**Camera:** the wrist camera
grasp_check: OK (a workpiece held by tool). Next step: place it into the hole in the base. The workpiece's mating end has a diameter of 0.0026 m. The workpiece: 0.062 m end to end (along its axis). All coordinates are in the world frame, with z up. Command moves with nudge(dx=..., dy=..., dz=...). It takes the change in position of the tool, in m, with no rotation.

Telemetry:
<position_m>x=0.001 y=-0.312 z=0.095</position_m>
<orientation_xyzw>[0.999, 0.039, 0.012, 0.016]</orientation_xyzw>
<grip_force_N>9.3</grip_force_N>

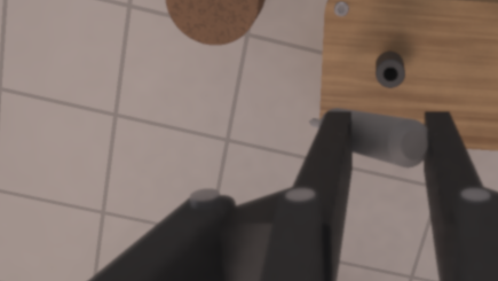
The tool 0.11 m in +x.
nudge(dx=0.110, dy=0.000, dz=0.000)
